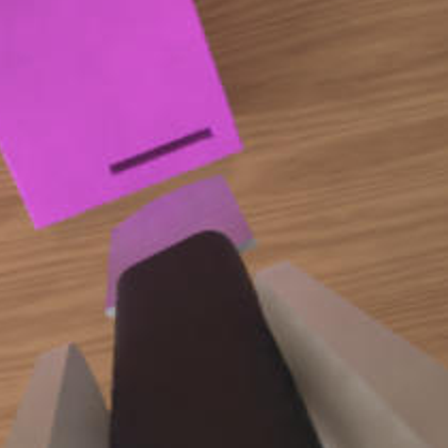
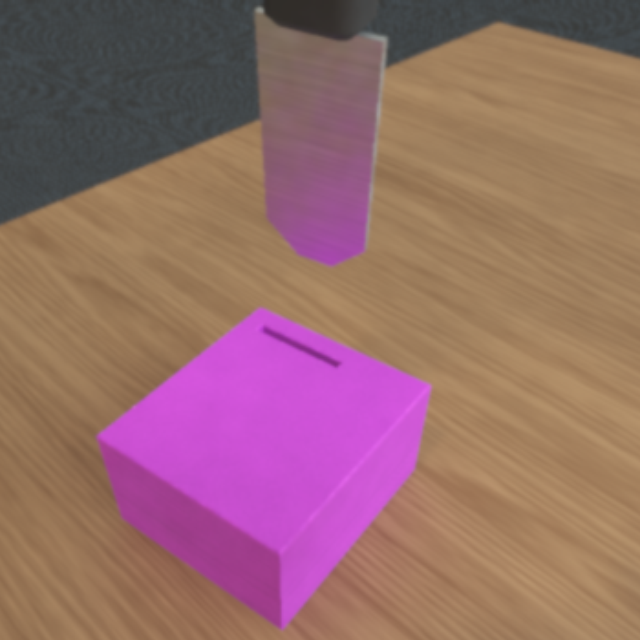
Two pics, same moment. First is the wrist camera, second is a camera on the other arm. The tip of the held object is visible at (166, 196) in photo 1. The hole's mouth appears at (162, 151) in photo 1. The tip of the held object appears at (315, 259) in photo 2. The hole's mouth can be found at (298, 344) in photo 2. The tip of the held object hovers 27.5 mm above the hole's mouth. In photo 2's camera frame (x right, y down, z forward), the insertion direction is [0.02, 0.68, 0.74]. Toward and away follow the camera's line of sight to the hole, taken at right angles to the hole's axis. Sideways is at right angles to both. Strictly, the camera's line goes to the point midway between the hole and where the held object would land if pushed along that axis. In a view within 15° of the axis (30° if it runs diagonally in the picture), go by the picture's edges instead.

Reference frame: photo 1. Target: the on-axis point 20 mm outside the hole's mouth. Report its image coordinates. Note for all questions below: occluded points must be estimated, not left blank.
(175, 175)

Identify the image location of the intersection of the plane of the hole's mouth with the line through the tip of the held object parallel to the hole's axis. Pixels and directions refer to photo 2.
(312, 348)

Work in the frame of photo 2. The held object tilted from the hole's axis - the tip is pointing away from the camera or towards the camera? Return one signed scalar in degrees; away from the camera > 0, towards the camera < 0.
8

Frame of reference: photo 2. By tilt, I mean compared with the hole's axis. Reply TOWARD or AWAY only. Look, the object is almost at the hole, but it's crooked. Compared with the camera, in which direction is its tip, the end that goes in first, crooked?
AWAY

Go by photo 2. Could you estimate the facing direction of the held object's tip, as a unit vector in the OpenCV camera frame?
[0.04, 0.56, 0.83]

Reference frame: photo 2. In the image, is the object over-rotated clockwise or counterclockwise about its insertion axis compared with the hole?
counterclockwise

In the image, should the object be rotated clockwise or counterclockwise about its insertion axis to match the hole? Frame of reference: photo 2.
clockwise

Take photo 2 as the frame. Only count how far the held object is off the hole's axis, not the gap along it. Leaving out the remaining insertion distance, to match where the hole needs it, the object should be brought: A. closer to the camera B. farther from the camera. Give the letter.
B

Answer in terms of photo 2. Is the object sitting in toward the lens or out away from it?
in

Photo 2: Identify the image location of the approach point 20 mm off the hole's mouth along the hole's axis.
(299, 282)

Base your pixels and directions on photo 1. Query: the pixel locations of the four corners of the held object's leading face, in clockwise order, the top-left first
(146, 204), (184, 185), (185, 188), (148, 207)

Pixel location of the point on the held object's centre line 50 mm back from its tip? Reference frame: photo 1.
(179, 271)

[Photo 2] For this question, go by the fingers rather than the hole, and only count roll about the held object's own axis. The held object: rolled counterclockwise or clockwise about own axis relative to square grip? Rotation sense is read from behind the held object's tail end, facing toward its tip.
Counterclockwise

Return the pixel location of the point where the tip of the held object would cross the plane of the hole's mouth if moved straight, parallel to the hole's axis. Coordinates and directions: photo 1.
(148, 160)

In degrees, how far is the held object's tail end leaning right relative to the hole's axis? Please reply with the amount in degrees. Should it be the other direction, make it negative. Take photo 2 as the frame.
-1

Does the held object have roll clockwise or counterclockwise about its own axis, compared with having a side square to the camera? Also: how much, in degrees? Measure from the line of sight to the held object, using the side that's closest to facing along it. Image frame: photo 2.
Clockwise, 28 degrees

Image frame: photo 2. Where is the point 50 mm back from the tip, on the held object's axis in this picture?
(318, 42)
